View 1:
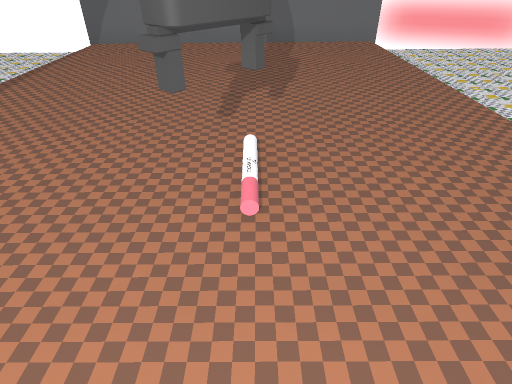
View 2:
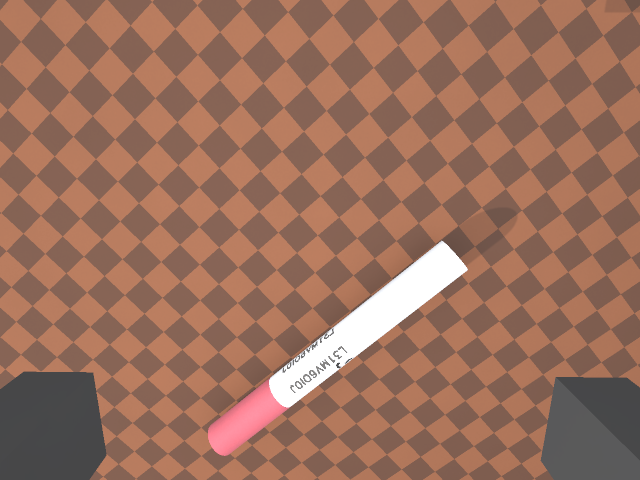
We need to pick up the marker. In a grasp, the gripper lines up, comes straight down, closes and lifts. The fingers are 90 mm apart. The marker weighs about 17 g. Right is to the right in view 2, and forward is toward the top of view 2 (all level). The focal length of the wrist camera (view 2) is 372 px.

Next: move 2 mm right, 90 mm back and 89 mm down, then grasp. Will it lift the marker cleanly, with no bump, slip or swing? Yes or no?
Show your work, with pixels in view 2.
Open fingertips: [237, 442] and [419, 445]
Their height above the table: 5 mm
Way in: a finger hits the marker at [224, 445].
Answer: No

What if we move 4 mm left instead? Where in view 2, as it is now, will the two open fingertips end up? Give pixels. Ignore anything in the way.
[82, 411] and [523, 416]

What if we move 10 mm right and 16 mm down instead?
[180, 367] and [548, 371]
